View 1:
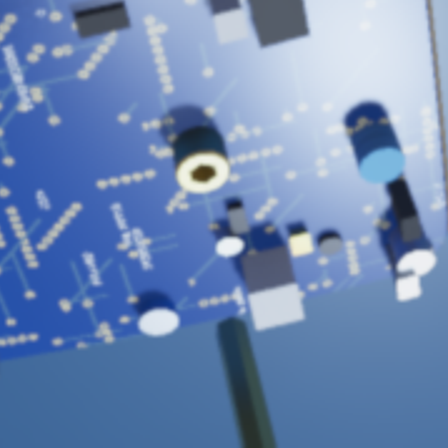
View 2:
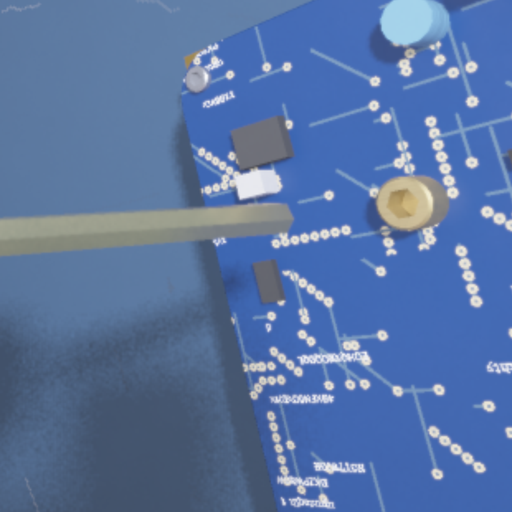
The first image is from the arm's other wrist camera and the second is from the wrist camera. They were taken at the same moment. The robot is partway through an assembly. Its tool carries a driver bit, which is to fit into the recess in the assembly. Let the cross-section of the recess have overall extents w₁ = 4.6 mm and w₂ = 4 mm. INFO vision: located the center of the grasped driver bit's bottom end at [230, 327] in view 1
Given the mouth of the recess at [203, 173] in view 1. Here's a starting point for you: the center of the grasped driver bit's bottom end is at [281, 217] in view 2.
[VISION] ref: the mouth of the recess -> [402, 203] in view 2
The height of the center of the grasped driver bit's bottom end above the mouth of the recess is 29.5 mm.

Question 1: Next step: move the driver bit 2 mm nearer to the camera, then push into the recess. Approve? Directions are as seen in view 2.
Not yet. Swing the driver bit's rear end 9° nearer to the camera, pivoting on its tip. Twist it 16° anticlockwise, as seen from its rear end. Then make that move, and push it straight in.
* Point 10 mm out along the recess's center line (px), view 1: [212, 224]
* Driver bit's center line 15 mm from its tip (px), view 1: [249, 410]
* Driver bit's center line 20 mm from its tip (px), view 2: [156, 226]
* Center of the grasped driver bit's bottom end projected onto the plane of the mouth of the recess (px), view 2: [391, 206]
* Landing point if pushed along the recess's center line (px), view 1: [201, 166]

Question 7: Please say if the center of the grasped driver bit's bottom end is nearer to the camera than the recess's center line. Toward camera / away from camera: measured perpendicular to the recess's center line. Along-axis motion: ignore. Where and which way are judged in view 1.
Yes

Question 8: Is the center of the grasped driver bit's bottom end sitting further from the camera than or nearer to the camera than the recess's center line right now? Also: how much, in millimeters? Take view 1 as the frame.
2 mm nearer
